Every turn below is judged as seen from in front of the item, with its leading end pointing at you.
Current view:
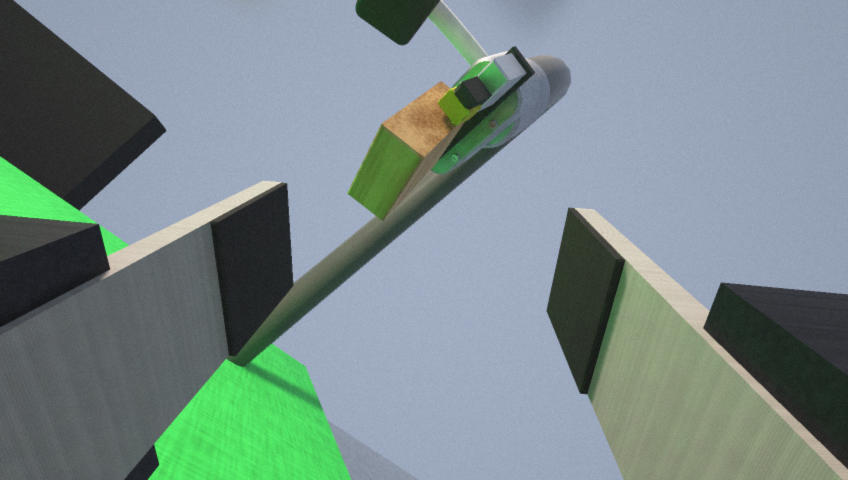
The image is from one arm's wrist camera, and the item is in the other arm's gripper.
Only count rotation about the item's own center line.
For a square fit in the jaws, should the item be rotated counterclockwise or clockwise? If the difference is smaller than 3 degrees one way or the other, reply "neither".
clockwise
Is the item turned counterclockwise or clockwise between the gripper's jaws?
counterclockwise
